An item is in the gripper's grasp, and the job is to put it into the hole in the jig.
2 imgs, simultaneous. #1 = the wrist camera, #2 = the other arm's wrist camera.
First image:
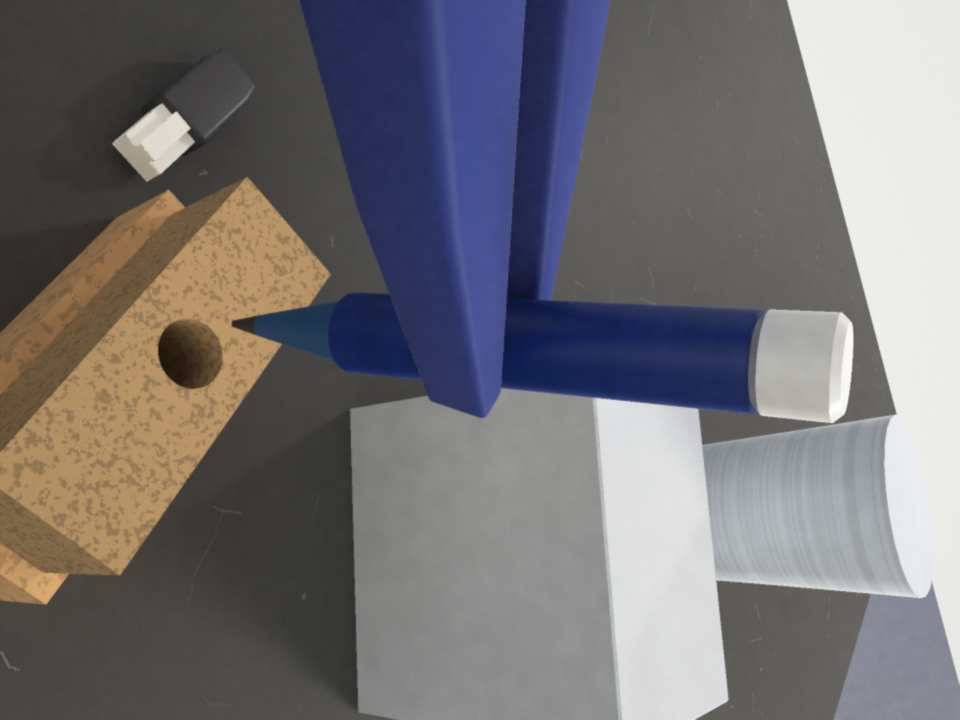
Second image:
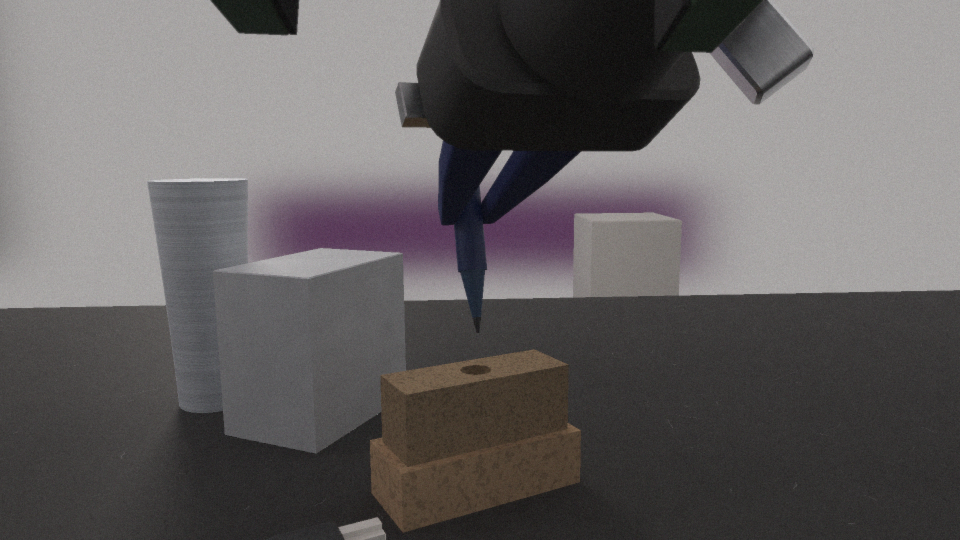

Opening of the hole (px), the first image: (191, 353)
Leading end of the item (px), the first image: (234, 323)
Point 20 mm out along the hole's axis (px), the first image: (256, 334)
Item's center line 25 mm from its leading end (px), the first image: (351, 332)
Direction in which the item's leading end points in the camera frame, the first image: [-0.86, -0.07, 0.50]
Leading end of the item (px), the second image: (478, 332)
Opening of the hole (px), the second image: (475, 369)
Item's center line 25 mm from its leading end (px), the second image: (472, 272)
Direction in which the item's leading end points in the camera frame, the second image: [0.09, 0.99, -0.10]
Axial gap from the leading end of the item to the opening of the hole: 16.6 mm
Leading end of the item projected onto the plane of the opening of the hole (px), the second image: (478, 371)
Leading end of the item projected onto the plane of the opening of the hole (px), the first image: (180, 340)

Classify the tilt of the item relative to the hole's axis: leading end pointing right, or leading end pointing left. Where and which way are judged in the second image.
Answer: Right

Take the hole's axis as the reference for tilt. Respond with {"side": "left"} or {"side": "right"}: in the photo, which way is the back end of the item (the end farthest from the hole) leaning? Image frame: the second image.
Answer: {"side": "left"}

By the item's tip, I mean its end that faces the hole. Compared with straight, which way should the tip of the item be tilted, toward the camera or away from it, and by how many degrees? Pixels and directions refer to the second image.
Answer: Away from the camera, 15°

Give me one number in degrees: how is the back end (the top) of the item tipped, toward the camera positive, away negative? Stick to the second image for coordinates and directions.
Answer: -15°

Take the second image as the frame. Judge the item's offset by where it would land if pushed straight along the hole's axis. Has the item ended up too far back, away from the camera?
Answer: No
